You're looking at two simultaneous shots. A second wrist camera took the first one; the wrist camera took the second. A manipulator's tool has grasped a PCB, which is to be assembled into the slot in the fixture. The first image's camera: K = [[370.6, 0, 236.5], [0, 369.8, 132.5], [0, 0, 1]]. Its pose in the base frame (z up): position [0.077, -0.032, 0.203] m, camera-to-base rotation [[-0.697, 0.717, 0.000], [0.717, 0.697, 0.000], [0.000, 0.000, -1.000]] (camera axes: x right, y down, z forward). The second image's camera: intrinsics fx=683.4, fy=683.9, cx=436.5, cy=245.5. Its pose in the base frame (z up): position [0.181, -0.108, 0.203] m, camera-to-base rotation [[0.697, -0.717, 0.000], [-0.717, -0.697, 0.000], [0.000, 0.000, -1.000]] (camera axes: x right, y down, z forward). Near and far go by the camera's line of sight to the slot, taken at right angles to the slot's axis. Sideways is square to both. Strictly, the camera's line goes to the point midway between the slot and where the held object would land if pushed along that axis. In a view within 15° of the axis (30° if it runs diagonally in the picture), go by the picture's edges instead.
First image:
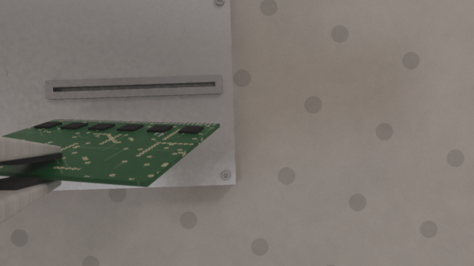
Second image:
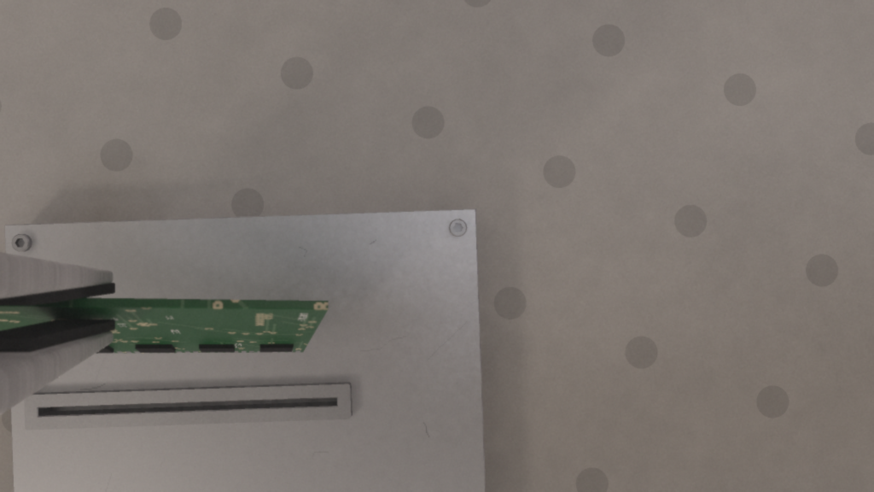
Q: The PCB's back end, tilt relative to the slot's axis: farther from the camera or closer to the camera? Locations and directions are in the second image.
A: closer
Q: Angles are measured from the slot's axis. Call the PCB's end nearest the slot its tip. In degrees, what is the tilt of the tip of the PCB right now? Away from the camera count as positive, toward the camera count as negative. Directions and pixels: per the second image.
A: +20°
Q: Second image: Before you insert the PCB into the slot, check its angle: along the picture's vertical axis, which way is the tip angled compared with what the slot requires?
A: Down
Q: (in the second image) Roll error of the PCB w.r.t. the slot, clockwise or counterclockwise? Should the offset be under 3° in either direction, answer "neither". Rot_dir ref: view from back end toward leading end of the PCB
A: neither
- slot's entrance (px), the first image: (133, 86)
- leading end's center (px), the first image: (133, 122)
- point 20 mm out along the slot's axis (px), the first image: (122, 81)
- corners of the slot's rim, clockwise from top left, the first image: (55, 87), (212, 82), (212, 86), (55, 91)
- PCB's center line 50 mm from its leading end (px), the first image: (60, 155)
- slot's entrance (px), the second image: (187, 407)
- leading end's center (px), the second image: (133, 350)
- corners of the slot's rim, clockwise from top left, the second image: (42, 408), (332, 398), (332, 406), (42, 416)
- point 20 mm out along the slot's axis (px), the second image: (159, 425)
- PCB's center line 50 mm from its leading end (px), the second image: (89, 319)
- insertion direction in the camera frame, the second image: [0.00, 0.00, 1.00]
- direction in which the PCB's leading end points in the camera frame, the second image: [-0.25, 0.26, 0.93]
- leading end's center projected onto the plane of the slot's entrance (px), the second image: (166, 338)
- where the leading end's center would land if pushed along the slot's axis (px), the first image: (144, 123)
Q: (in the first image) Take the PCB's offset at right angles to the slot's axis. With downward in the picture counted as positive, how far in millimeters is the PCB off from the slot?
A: +17.3 mm
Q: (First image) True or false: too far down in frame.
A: True
